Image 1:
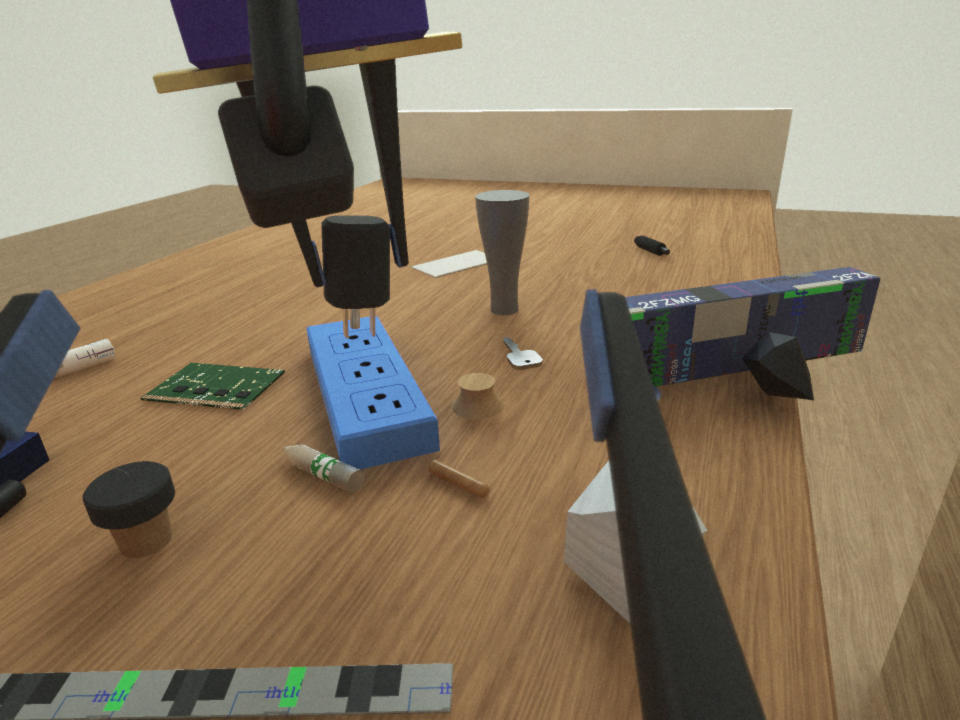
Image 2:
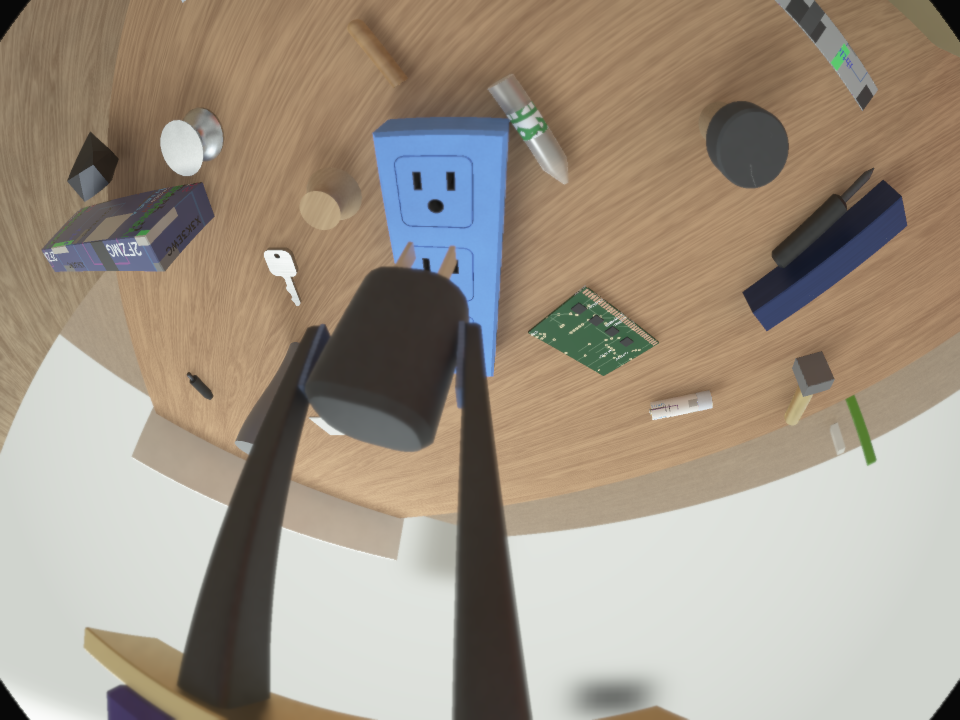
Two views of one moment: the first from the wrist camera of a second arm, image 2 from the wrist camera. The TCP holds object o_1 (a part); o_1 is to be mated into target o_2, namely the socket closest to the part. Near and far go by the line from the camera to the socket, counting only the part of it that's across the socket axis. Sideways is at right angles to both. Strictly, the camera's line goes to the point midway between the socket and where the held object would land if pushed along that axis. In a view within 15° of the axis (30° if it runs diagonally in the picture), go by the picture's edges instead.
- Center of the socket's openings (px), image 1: (382, 401)
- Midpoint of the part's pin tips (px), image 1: (357, 332)
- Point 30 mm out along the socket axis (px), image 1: (376, 348)
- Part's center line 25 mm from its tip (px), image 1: (356, 282)
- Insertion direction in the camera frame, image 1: [0.04, 0.90, 0.44]
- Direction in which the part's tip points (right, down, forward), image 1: [-0.06, 0.93, 0.37]
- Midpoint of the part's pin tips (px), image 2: (434, 264)
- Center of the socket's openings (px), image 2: (434, 193)
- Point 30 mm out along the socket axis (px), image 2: (415, 235)
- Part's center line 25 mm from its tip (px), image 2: (406, 326)
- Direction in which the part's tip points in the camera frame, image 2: [0.22, -0.81, 0.55]
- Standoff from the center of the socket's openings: 37.9 mm
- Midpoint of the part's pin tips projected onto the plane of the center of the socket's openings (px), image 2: (454, 204)
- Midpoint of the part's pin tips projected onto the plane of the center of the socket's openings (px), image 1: (366, 400)

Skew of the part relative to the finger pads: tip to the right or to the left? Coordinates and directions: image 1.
Left

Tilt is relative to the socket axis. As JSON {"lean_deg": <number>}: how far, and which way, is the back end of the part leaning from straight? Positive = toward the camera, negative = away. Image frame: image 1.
{"lean_deg": -3}

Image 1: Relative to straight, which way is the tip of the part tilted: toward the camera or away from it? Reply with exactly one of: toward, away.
toward

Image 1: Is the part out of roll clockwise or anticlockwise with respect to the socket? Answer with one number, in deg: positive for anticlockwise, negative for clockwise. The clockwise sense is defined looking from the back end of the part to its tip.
1

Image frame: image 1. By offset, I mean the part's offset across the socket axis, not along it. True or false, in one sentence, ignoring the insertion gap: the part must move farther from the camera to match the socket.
False, it must not move farther from the camera.

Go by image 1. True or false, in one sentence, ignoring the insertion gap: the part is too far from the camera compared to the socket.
True, it is too far from the camera.

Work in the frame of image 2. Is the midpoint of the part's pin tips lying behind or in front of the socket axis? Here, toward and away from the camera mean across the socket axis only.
Behind

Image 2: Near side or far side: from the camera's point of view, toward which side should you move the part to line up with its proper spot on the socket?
Near side

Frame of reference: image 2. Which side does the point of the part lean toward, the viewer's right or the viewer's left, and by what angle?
The viewer's right, 5°

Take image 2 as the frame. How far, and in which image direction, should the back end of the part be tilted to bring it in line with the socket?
5° to the right

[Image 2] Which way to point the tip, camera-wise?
Away from the camera.

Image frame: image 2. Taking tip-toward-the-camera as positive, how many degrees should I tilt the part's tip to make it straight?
-5 degrees

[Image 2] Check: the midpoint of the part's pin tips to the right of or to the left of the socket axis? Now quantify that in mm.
8.6 mm right

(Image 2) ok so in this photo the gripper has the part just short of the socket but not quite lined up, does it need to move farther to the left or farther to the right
farther to the left
